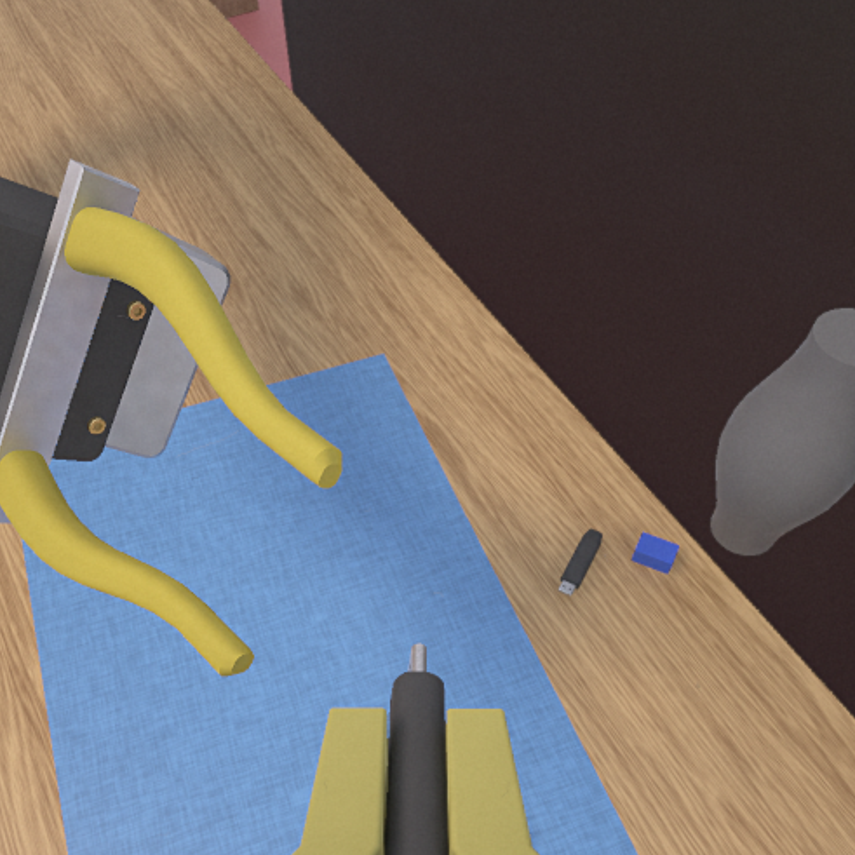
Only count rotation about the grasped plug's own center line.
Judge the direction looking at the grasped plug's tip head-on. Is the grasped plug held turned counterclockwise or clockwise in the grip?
Counterclockwise
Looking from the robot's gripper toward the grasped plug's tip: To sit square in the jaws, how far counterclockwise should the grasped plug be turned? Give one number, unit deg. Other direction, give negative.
7
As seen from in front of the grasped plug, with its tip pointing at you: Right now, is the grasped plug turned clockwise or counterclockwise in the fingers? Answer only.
Counterclockwise
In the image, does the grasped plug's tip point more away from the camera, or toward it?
Away
